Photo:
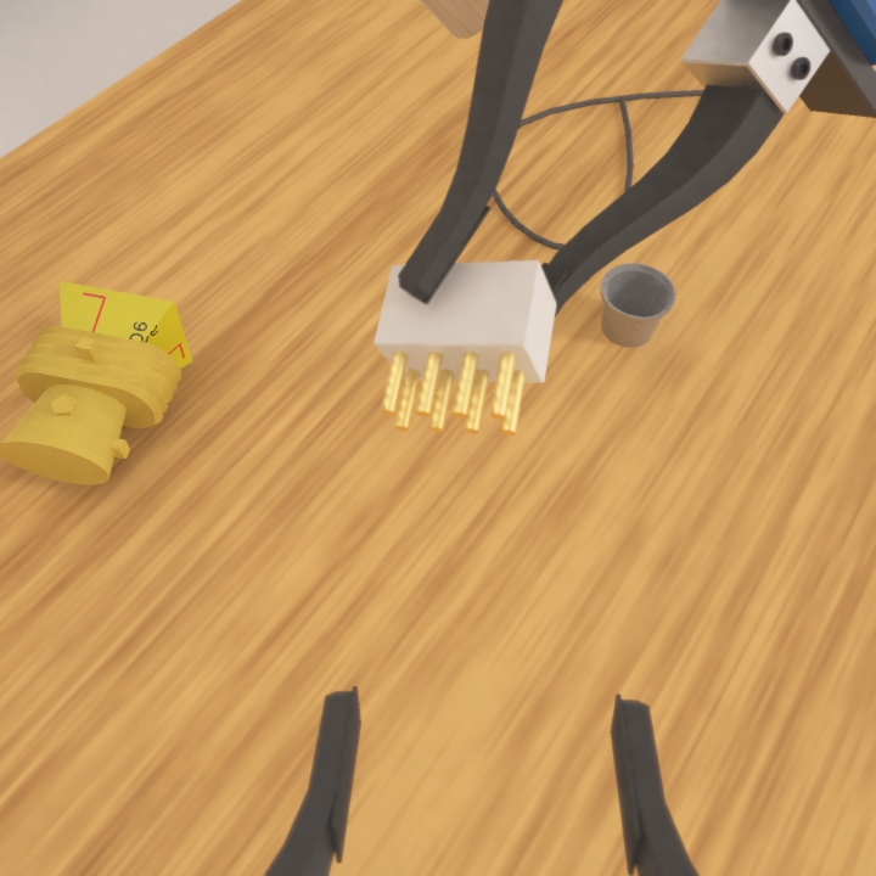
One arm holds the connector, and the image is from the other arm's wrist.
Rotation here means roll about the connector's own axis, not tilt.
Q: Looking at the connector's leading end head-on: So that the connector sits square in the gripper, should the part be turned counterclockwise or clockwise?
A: Counterclockwise

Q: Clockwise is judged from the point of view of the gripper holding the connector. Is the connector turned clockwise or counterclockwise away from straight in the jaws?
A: Counterclockwise
